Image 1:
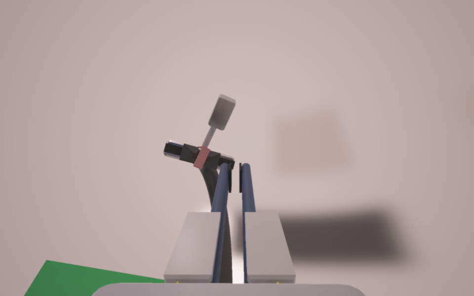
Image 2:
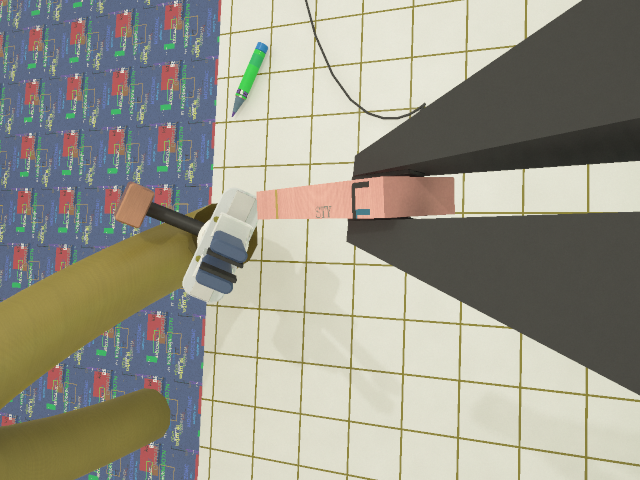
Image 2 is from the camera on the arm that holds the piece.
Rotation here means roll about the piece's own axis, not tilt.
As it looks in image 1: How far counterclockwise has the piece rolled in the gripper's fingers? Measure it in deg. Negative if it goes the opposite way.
-10
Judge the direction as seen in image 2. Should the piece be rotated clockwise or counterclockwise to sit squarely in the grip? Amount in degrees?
Clockwise, 10°
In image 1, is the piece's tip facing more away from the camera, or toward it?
Toward
